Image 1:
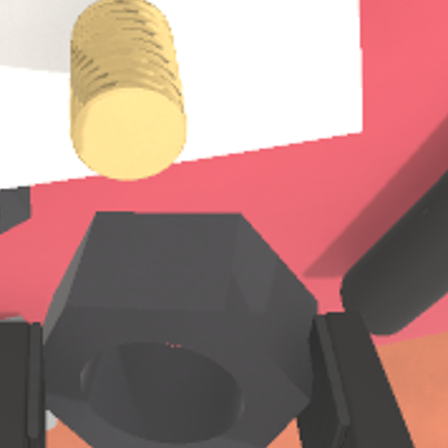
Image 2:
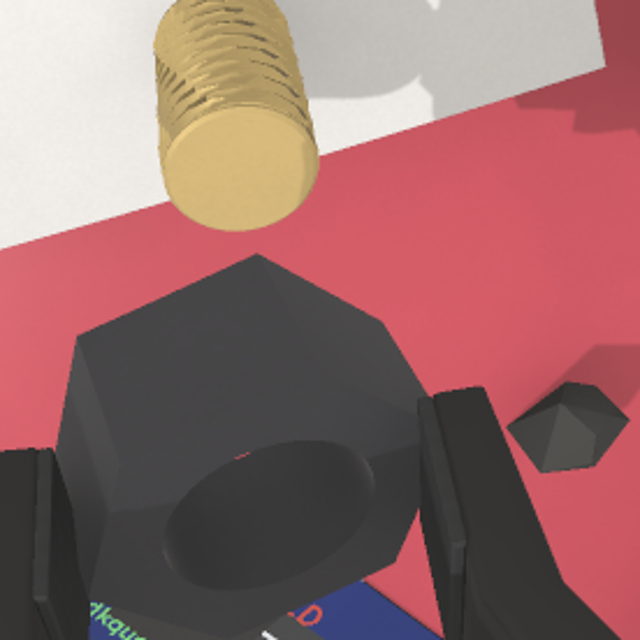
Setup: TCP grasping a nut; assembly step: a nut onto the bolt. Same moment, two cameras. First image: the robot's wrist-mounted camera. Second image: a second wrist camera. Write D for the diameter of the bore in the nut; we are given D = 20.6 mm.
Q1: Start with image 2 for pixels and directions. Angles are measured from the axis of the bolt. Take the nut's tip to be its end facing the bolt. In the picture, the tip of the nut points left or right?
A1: left
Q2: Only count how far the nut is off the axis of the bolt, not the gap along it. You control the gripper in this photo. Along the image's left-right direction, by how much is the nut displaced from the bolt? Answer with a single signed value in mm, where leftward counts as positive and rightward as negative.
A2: +6 mm
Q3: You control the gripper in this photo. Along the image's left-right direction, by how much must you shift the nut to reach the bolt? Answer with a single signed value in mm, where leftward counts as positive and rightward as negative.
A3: -6 mm
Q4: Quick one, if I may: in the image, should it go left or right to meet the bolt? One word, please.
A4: right
